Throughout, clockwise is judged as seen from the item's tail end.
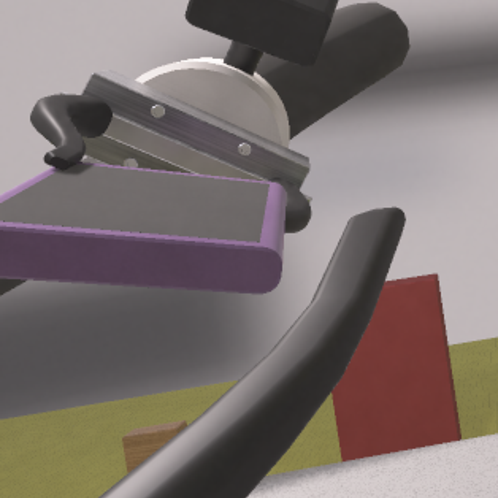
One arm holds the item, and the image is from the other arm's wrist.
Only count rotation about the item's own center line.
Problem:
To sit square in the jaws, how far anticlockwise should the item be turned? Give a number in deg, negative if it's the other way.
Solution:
+18

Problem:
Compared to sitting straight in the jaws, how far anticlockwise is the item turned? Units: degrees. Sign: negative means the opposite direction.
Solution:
-18
